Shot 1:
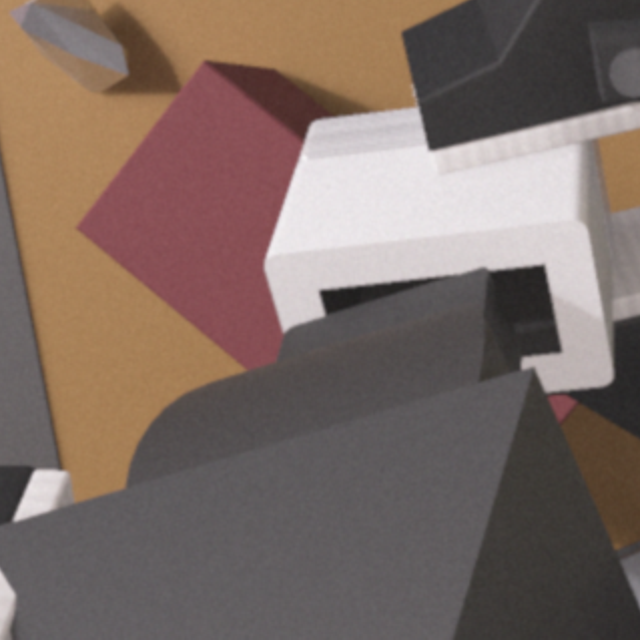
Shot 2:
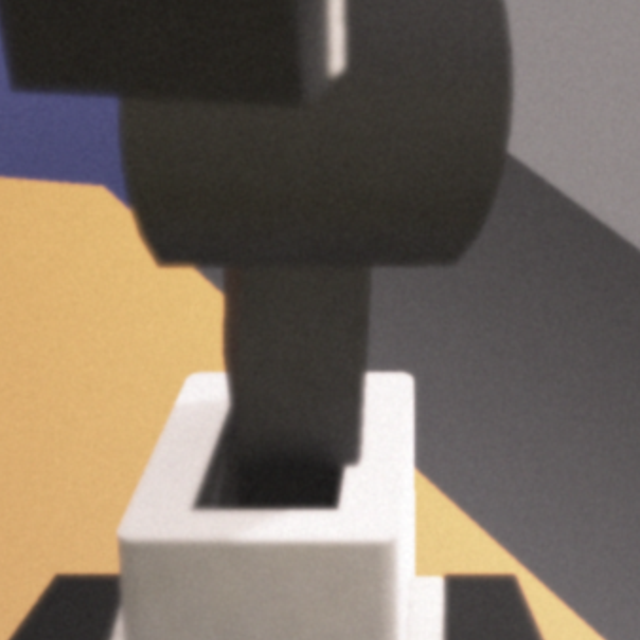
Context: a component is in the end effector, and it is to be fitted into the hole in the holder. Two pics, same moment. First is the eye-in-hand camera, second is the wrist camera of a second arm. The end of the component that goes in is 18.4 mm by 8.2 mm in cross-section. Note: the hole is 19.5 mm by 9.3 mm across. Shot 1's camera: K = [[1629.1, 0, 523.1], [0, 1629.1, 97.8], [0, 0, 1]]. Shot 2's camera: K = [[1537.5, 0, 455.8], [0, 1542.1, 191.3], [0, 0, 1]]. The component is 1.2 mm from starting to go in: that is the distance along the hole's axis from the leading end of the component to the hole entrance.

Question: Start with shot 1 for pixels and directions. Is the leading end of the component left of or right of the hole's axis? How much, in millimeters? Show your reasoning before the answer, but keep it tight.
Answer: Tip at x=404, y=333, hole at x=441, y=321
Gap along the axis ≈ 1.2 mm
Pushed straight in, it lands at x=406, y=325
Its miss has a component of 33.8 px left
Scale that way ≈ 11.74 px/mm
Offset = 33.8 / 11.74 = 2.9 mm
=> Left, 2.9 mm
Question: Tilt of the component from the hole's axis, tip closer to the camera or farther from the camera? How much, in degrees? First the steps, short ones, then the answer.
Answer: Tip at x=404, y=333
30 mm back along its center line: x=361, y=576
If it were straight, that would be at x=355, y=597
The difference has a component of 21.6 px closer to the camera
At about 10.68 px/mm, that's 21.6 / 10.68 = 2.0 mm
Its back end leans asin(2.0 / 30) = 4° that way, so its tip points farther from the camera
=> Farther, 4°
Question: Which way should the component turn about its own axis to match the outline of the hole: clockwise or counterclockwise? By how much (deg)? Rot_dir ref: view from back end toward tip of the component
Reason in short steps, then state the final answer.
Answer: Across its tip, its midline runs from x=310, y=362 to x=500, y=304
Matched to the hole, that would run from x=304, y=346 to x=506, y=320
So it's rolled about 11° counterclockwise
=> Clockwise, 11°
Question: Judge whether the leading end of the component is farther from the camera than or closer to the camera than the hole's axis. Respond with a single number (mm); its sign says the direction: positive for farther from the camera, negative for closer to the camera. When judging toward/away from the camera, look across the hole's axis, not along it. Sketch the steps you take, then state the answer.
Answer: Shot 1: tip at x=404, y=333, hole at x=441, y=321
Shot 2: tip at x=286, y=412, hole at x=281, y=446
Let g be the gap along the axis, d the offset away from shot 1's camera, and s the offset to the right in shot 1
s ≈ -2.9 mm
In shot 1 it looks 1.4 mm out along the axis: 0.6 g + 0.8 d + 0.01 s = 1.4
In shot 2 it looks 2.3 mm out along the axis: 0.92 g + 0.18 d - 0.36 s = 2.3
Solving: g = 1.2 mm, d = 0.9 mm
=> 0.9
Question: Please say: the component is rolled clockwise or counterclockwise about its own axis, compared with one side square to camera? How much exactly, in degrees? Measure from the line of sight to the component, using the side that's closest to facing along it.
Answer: Counterclockwise, 31°
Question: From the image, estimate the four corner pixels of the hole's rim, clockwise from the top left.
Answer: x=317, y=289, x=545, y=263, x=563, y=353, x=342, y=376
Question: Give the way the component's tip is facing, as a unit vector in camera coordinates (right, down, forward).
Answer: [0.03, -0.42, 0.91]
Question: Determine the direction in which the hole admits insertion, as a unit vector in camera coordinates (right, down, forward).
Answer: [0.05, -0.48, 0.88]
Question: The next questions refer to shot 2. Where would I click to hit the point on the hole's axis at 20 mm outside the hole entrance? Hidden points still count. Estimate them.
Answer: x=273, y=161
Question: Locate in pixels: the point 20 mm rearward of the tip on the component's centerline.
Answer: x=296, y=136
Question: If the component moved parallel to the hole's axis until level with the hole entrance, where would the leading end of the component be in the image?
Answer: x=287, y=428
